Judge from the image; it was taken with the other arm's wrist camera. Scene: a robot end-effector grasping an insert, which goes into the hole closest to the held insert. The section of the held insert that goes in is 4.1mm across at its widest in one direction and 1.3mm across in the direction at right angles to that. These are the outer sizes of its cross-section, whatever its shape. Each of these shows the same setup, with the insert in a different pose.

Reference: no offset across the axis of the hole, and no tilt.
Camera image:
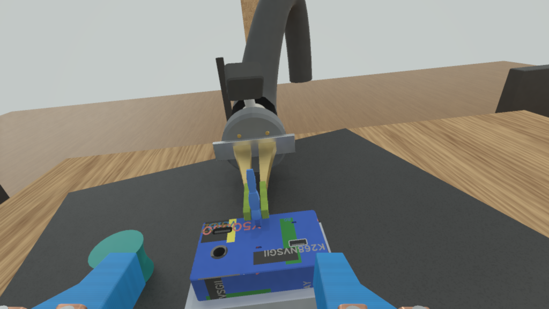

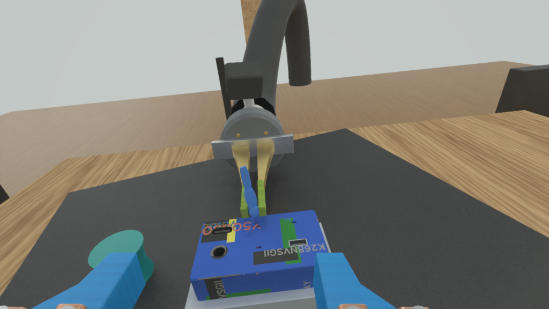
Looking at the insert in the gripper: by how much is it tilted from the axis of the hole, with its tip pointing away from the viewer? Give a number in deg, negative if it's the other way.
-1.5

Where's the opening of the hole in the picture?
(258, 226)

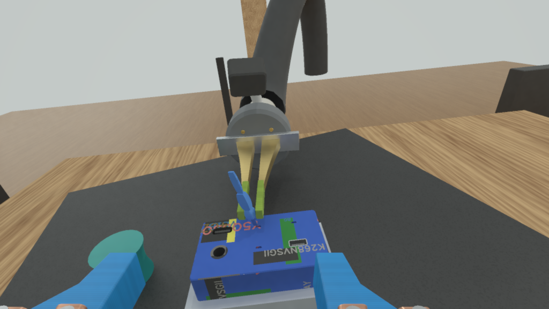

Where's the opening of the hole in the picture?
(258, 226)

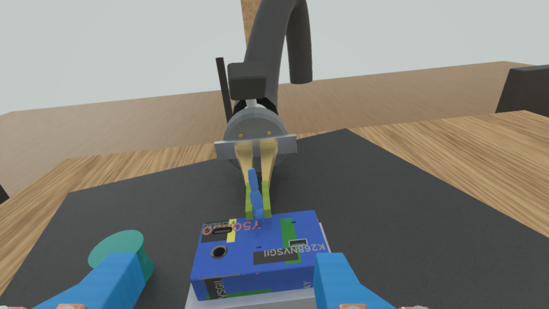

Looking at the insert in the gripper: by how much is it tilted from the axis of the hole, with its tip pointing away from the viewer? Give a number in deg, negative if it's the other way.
0.3

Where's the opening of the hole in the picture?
(258, 226)

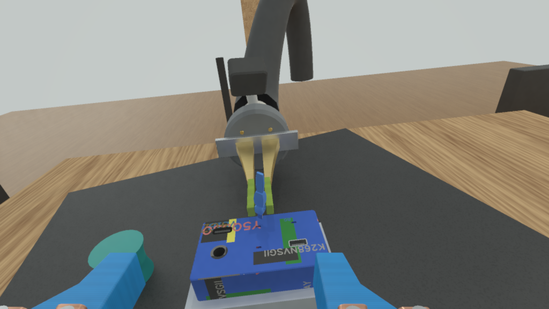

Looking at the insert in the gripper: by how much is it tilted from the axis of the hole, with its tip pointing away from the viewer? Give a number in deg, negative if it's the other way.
16.6

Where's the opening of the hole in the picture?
(258, 226)

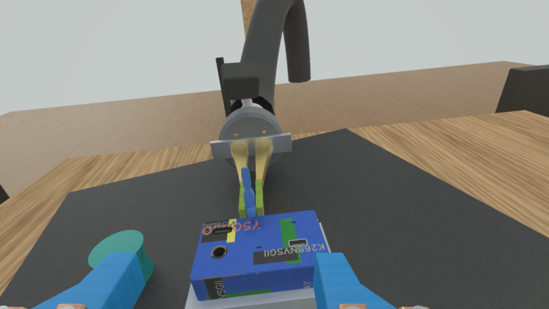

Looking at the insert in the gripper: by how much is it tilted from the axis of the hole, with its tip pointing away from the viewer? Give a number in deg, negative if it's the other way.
0.0

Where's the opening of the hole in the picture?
(258, 226)
